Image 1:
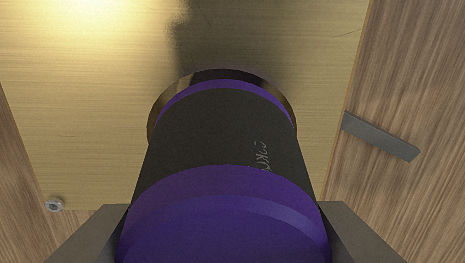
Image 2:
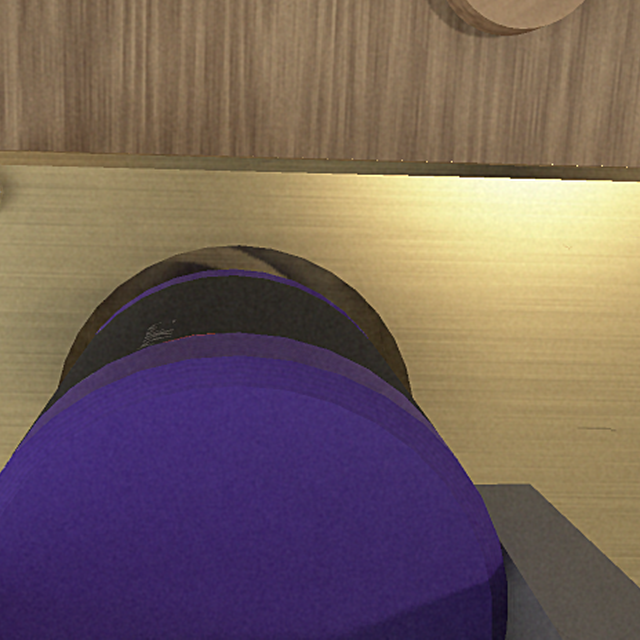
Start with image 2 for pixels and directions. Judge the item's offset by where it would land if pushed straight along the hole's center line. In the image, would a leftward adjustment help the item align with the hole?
No

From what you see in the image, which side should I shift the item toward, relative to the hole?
The right
